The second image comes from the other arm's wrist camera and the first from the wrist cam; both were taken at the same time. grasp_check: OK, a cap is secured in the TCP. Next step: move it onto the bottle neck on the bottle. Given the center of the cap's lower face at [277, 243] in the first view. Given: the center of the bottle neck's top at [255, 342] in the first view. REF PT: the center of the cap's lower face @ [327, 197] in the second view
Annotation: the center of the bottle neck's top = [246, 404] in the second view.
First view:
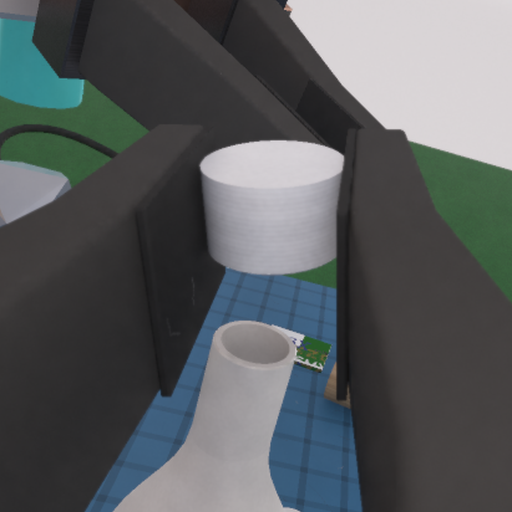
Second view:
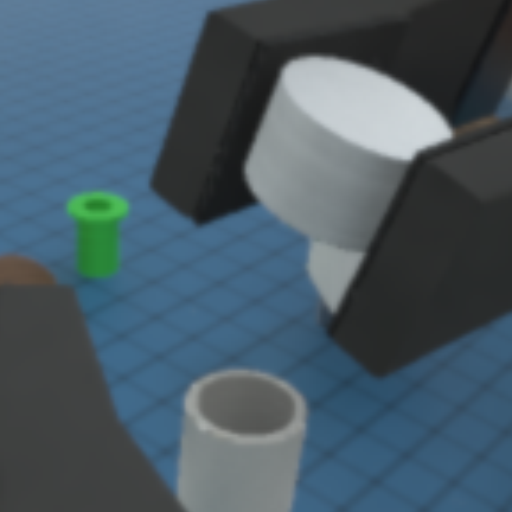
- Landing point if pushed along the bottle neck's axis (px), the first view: [242, 377]
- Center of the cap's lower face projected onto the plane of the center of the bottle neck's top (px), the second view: [302, 371]

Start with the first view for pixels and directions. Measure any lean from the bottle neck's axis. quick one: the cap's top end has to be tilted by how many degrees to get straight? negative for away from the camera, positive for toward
-3°

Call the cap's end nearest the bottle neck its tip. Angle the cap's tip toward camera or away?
toward

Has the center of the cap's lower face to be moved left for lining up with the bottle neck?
No
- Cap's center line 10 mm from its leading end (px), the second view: [365, 115]
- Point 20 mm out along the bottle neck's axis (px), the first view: [287, 226]
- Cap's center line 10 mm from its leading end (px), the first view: [274, 170]
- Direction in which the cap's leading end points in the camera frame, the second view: [-0.21, 0.65, 0.73]

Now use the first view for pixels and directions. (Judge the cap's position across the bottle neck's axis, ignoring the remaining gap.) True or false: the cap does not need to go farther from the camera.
False

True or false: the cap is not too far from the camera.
True
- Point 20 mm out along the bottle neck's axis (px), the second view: [266, 235]

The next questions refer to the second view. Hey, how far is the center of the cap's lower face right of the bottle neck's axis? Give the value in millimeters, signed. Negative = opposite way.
5.5

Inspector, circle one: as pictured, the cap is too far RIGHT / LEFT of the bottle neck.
Right

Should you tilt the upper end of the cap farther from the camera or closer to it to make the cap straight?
farther

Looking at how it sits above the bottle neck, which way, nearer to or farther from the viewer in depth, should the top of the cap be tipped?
Away from the viewer
